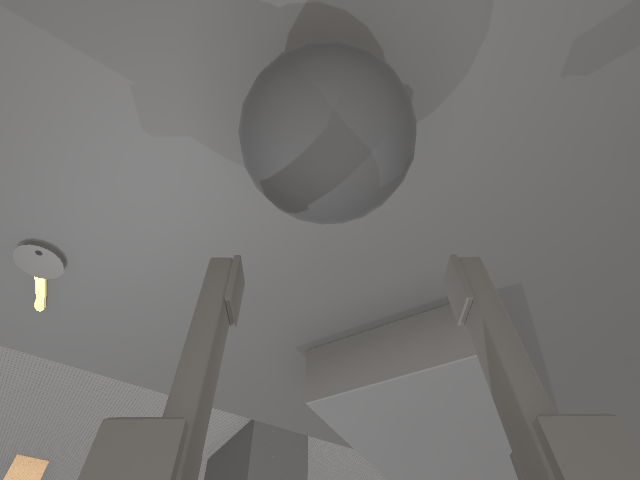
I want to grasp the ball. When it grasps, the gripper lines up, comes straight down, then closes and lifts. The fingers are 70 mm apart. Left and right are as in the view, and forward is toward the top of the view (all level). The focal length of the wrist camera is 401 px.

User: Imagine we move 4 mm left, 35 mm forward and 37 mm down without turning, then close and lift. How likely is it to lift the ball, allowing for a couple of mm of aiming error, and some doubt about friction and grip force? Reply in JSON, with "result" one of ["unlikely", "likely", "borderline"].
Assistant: {"result": "likely"}
